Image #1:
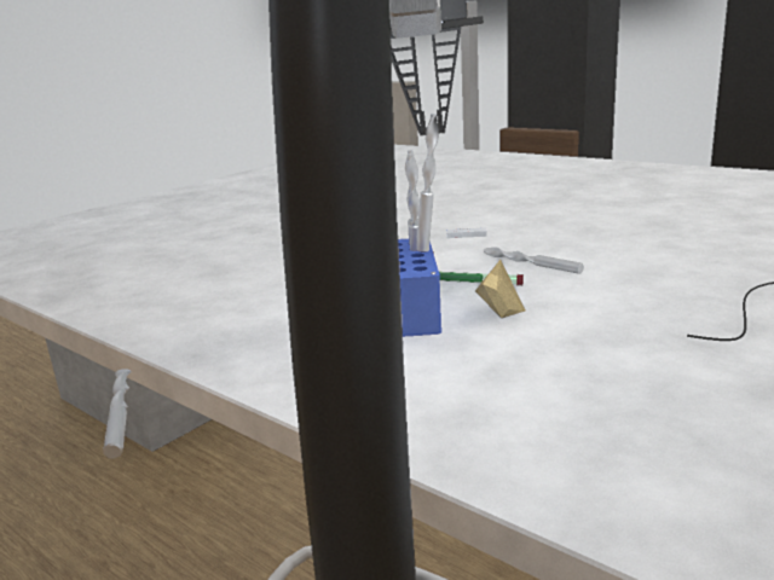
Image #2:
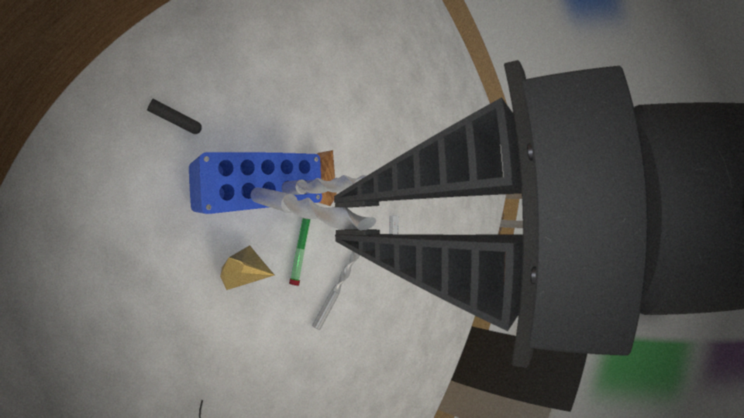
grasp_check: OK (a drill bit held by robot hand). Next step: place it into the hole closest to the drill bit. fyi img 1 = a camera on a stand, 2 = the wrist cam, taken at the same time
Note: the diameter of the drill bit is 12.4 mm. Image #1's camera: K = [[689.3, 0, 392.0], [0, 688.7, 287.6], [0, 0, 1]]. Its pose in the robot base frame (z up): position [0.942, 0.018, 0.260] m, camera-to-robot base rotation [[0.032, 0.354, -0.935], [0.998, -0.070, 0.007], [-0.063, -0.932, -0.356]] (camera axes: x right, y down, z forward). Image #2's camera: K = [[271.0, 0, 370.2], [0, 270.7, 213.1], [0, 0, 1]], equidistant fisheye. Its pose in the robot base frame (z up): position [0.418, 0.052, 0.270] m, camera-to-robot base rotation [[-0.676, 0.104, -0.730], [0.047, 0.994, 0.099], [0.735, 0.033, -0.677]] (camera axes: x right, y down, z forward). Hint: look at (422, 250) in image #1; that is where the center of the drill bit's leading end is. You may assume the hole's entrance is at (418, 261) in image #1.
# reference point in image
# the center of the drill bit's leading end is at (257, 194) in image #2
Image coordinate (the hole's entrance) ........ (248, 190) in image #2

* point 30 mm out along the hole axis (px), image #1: (417, 230)
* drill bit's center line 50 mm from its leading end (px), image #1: (426, 198)
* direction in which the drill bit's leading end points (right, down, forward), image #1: [-0.06, 0.93, 0.37]
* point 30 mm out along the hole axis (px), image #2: (263, 189)
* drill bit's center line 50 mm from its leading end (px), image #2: (286, 202)
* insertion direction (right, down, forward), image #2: [-0.74, -0.03, 0.68]
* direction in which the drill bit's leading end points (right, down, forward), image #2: [-0.72, -0.16, 0.67]
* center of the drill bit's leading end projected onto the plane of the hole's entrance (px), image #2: (252, 195)
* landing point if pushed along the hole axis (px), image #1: (422, 260)
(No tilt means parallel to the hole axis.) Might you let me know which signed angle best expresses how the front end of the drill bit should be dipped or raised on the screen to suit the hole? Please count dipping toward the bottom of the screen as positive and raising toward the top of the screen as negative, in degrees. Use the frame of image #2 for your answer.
+7°
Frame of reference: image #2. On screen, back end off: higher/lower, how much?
Lower, 7°
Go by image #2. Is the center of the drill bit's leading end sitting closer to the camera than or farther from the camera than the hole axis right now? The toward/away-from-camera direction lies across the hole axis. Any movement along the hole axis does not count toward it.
farther
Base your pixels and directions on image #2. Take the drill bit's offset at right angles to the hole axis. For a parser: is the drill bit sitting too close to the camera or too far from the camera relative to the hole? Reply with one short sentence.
It is too far from the camera.
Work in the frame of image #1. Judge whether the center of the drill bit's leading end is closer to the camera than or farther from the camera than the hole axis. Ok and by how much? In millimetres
farther, 3.8 mm
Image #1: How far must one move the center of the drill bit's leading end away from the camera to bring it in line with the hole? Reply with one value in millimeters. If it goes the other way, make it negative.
-3.8
